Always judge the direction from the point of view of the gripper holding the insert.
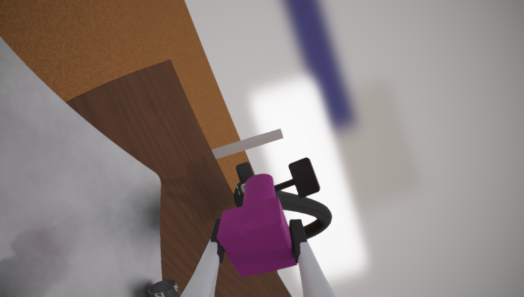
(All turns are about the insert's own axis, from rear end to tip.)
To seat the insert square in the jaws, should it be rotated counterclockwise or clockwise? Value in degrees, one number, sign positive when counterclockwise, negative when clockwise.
-18.6
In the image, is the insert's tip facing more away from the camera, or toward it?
away
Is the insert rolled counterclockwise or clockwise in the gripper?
counterclockwise
